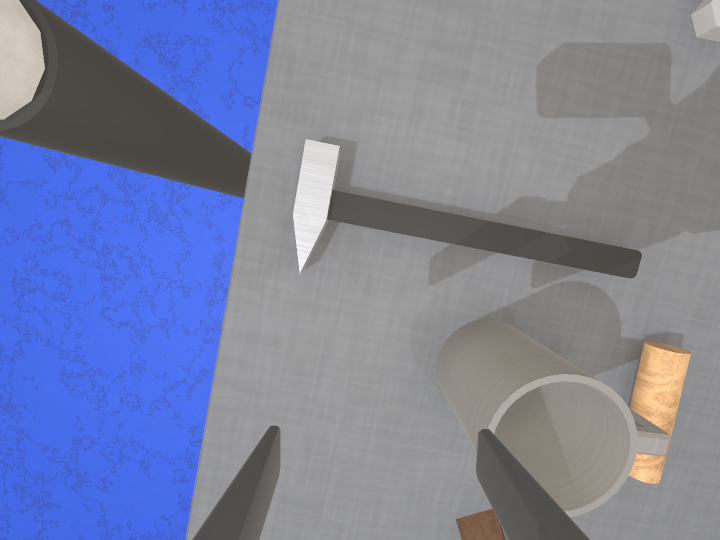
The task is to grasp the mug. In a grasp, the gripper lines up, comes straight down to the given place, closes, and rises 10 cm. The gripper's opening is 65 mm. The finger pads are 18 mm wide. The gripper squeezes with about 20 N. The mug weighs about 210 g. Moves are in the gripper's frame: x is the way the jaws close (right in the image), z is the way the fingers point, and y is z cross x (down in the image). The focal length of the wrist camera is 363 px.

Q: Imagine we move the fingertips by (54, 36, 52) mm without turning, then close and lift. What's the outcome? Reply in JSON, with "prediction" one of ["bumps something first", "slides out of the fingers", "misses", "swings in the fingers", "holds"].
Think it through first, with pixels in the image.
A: Open fingertips: (412, 453) and (545, 455)
Their height above the table: 87 mm
Way in: clear.
The fingers overlap it by 10 mm from their tips.
Width at the pads: 7 mm
Once gripped, the pads press on it about 5° from head-on.
Weight: about 210 g
Center of mass: (520, 395), 39 mm horizontally from the middle of where it's gripped
The pads can hold that.
Answer: {"prediction": "holds"}

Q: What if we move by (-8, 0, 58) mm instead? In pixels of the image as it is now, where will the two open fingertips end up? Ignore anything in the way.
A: (287, 375) and (420, 378)
